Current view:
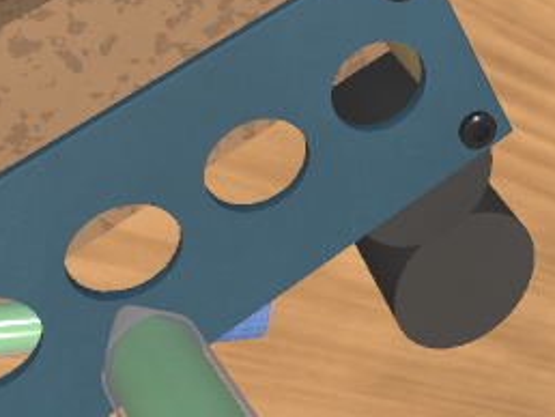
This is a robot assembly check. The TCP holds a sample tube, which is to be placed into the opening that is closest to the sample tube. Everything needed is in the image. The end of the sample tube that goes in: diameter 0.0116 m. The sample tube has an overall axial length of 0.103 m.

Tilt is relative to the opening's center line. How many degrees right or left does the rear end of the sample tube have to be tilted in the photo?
11° left.
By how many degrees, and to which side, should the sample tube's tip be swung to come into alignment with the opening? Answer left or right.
11 degrees, right
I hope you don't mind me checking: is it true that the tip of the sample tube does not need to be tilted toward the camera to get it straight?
No
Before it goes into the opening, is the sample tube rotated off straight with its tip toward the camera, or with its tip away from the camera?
It's rotated with its tip away from the camera.
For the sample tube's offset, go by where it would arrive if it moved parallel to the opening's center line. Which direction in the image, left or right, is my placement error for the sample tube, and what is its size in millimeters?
Left, 1.2 mm
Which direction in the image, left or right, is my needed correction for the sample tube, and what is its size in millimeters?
Right, 1.2 mm
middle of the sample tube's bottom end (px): (126, 315)
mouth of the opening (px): (125, 253)
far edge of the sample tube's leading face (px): (128, 325)
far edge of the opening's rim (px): (133, 296)
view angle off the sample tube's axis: 35 deg
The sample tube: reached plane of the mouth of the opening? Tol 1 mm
no
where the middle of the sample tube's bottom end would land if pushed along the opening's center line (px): (116, 256)
